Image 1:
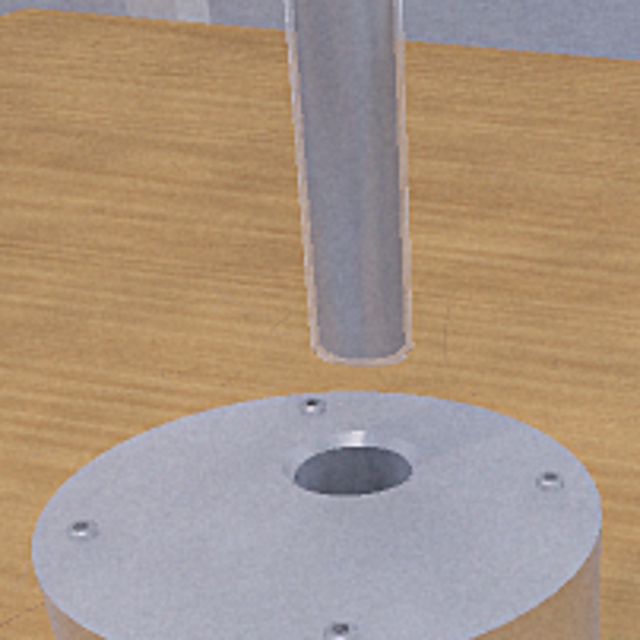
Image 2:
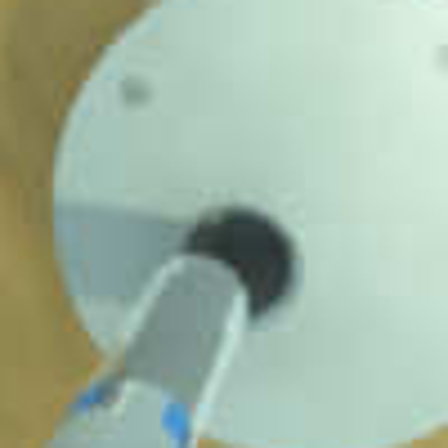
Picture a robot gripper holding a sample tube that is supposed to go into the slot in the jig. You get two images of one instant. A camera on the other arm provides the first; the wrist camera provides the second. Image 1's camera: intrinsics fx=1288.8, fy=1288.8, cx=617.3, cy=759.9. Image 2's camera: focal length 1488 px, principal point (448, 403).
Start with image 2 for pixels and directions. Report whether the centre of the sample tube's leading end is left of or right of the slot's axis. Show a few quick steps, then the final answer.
Tip at (197, 302), slot at (234, 270)
Gap along the axis ≈ 18.7 mm
Pushed straight in, it lands at (206, 270)
Its miss has a component of 27.4 px left
Scale that way ≈ 5.6 px/mm
Offset = 27.4 / 5.6 = 4.9 mm
=> left

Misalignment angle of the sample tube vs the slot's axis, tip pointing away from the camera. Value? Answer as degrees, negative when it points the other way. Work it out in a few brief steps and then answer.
If it were straight, the sample tube would be seen about 19° from end-on
It's seen about 20° from end-on
Its rear end leans 20 - 19 = 1° away from the camera, so its tip points toward the camera
=> -1
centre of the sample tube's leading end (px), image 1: (362, 351)
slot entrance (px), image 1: (352, 462)
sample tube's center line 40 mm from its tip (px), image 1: (348, 90)
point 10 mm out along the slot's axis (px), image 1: (346, 409)
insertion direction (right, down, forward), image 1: [-0.02, 0.77, 0.64]
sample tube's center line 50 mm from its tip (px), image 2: (141, 414)
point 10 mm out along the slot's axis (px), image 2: (231, 286)
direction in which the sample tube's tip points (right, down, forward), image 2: [0.00, -0.37, 0.93]
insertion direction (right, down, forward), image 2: [-0.07, -0.37, 0.93]
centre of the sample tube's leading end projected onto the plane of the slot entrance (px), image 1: (373, 452)

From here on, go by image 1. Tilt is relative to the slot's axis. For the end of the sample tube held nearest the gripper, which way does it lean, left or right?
right

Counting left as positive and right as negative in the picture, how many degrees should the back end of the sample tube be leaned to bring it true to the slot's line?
3°
